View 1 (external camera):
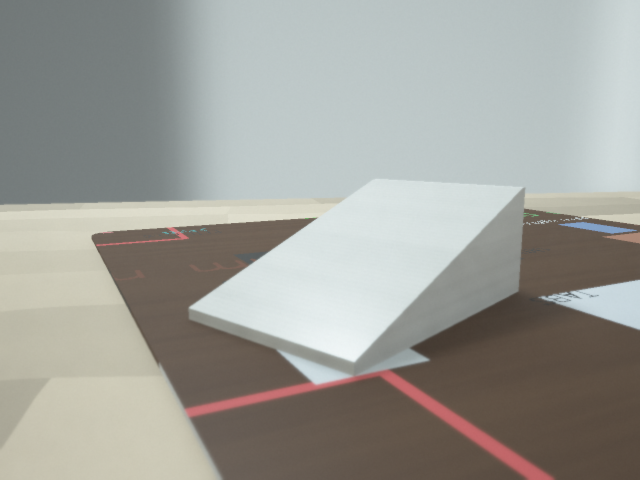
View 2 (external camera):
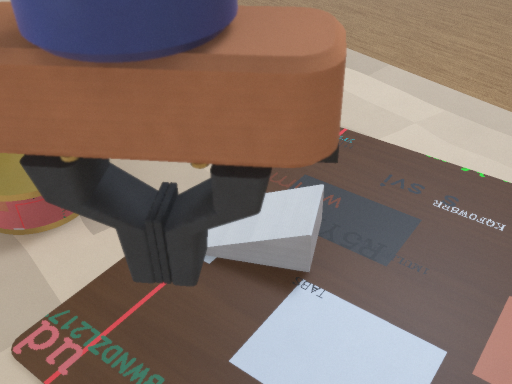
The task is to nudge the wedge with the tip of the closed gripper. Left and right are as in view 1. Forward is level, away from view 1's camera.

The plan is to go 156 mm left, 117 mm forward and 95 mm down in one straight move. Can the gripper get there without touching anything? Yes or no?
Yes
